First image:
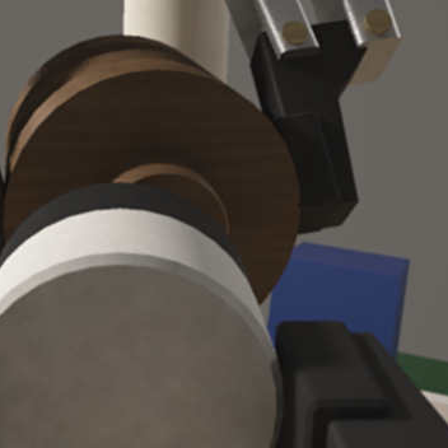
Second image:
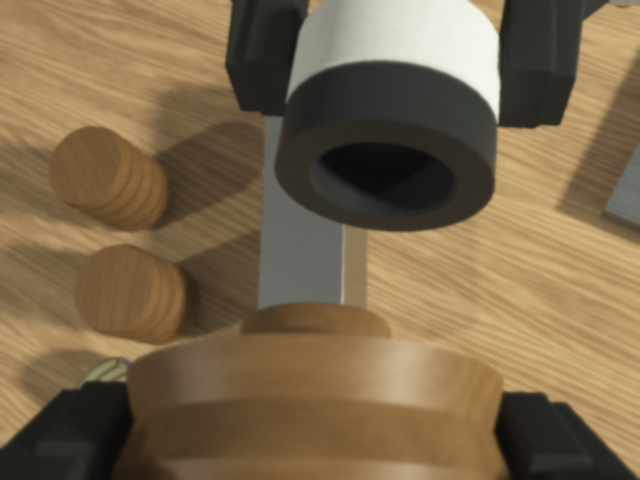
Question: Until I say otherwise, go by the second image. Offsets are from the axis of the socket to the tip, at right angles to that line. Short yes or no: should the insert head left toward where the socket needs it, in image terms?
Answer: No
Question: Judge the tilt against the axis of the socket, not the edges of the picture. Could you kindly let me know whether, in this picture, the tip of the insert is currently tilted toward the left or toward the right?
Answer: The tip is tilted toward the left.
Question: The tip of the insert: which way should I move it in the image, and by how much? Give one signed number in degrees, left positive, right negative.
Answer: -6.8°
